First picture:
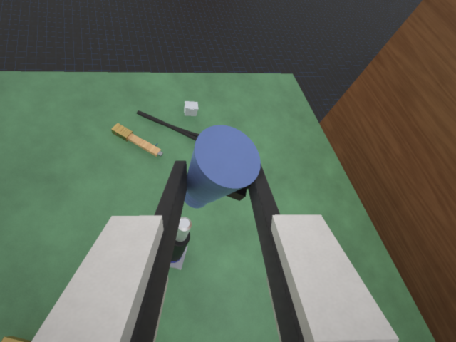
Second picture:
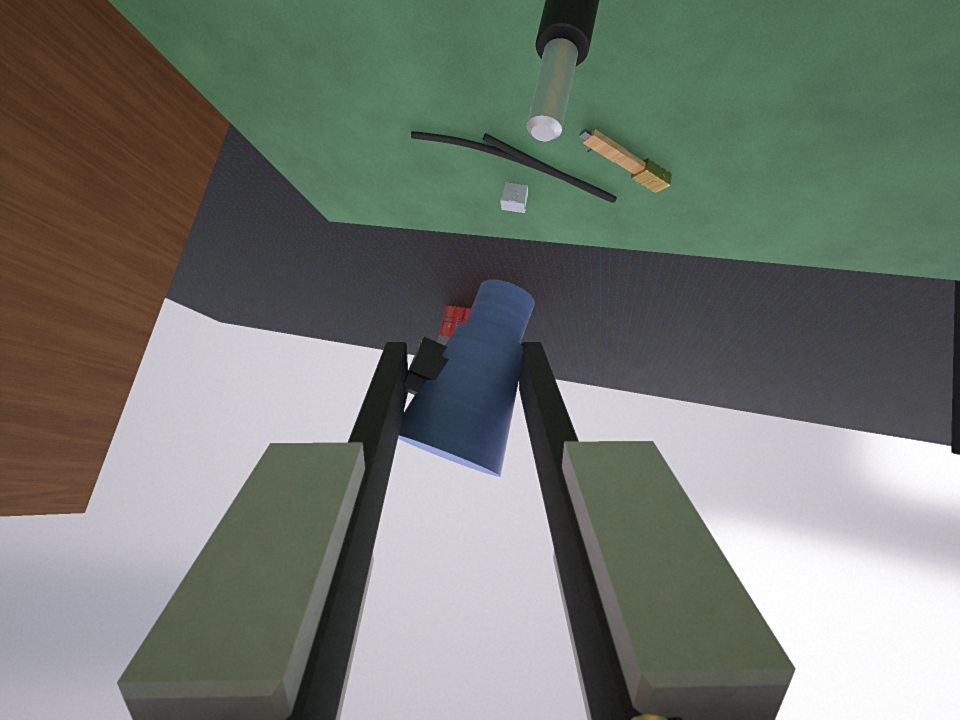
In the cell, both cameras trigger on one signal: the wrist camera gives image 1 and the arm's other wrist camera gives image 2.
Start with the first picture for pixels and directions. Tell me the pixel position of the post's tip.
[184, 223]
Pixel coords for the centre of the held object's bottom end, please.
[195, 194]
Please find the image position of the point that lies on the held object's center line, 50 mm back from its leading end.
[225, 159]
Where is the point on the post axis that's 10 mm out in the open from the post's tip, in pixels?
[186, 219]
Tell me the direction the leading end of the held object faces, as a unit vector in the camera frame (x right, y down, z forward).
[-0.38, 0.42, 0.82]
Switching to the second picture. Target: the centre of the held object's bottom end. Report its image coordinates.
[507, 294]
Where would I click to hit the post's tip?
[543, 133]
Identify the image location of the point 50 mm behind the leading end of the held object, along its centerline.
[450, 442]
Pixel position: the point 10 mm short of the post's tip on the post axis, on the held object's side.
[537, 158]
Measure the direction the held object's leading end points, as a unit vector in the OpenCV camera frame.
[0.35, -0.90, 0.25]
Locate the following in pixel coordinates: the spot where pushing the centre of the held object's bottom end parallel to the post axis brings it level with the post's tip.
[544, 129]
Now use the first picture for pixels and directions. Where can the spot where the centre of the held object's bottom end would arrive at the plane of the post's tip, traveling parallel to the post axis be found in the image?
[184, 225]
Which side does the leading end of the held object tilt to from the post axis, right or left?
left
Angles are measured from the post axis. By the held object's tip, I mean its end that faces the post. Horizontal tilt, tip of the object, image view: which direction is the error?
Left
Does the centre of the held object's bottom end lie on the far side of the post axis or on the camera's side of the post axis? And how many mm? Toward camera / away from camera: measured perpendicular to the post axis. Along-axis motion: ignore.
camera's side, 2 mm
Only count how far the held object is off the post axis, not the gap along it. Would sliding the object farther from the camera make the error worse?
No
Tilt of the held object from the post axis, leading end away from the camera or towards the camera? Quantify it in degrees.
away, 1 degree
